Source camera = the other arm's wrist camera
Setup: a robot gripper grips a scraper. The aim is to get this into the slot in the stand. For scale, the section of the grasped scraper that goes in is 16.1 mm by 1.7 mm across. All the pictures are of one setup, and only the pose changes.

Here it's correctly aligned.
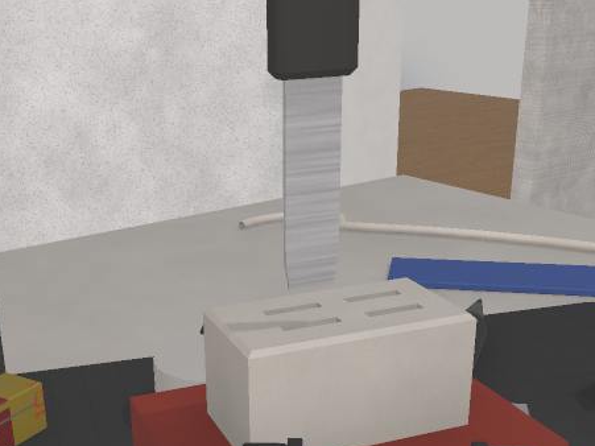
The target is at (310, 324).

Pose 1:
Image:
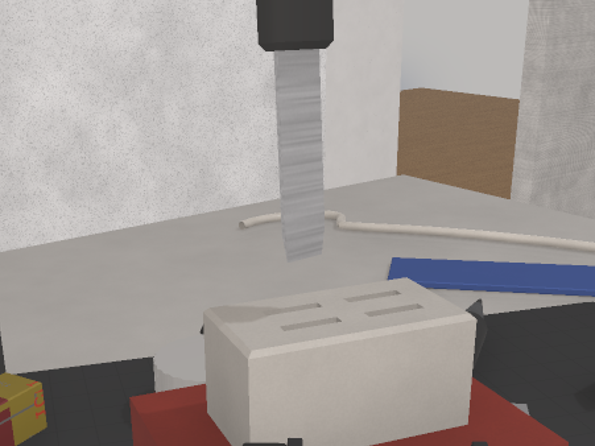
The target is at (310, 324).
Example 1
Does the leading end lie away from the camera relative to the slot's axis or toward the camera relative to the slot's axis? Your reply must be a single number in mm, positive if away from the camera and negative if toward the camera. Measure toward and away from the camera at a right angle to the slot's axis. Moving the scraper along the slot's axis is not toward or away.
8
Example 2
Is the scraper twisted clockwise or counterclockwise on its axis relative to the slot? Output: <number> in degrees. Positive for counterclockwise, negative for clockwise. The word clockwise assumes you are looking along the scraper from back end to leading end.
22
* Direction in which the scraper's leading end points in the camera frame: [0.06, 0.96, 0.28]

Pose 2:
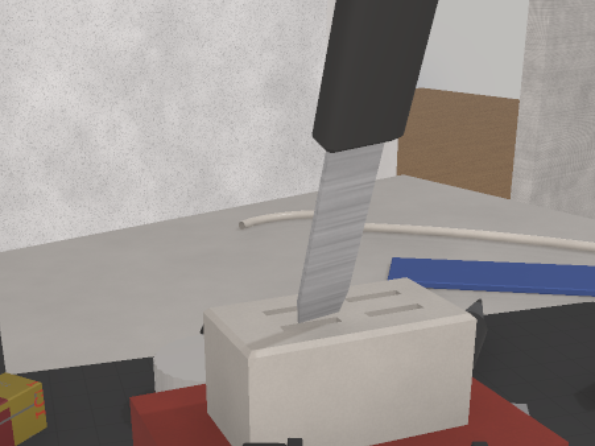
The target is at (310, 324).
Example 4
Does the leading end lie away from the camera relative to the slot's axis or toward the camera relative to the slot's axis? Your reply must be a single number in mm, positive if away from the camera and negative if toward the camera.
0
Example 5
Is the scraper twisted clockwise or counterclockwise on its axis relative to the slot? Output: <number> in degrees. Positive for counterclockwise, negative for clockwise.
8
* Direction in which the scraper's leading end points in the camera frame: [-0.09, 0.73, 0.68]
